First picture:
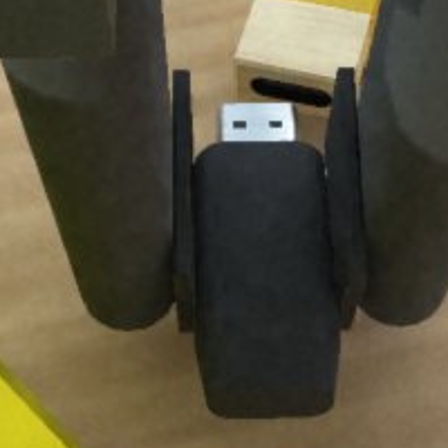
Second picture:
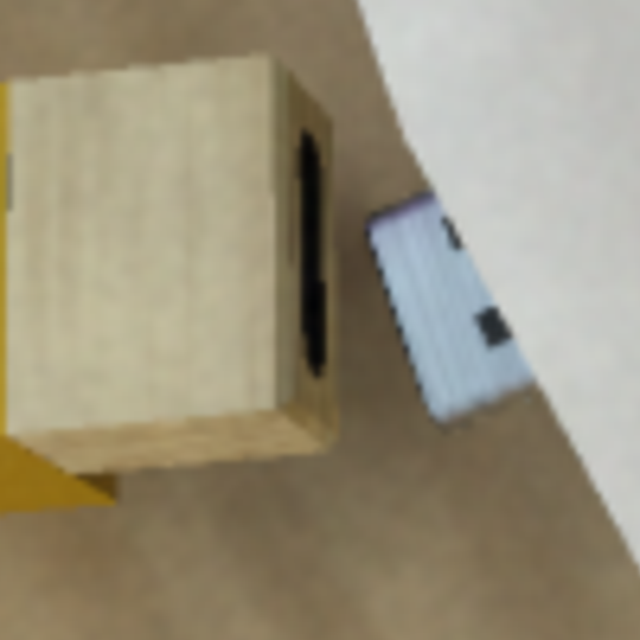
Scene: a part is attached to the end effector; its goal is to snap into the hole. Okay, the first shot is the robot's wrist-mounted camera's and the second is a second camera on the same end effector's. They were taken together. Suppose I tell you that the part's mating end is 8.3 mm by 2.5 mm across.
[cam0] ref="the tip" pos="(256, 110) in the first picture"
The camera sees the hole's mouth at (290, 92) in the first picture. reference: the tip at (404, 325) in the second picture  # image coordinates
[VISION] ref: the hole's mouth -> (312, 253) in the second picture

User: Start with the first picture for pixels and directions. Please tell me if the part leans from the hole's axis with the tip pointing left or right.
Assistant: Left
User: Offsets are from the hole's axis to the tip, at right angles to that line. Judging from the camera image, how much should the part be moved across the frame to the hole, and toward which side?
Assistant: 2.8 mm toward the right
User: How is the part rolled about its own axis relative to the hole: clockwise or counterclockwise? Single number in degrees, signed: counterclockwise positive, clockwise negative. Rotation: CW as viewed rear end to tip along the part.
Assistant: 0
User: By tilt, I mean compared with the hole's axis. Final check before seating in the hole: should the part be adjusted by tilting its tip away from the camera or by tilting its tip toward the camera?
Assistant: It should be adjusted by tilting its tip 11° toward the camera.
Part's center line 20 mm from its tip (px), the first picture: (263, 262)
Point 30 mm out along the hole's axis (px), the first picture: (211, 342)
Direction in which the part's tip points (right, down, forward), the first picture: [-0.02, -0.76, 0.65]
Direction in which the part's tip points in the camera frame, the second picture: [-0.90, 0.41, 0.17]
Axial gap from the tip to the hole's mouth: 3.2 mm
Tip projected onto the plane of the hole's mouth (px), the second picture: (313, 333)
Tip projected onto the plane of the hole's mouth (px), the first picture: (264, 86)
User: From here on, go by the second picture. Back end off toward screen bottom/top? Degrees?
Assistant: Toward screen top, 18°
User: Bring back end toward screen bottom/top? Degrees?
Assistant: Toward screen bottom, 18°
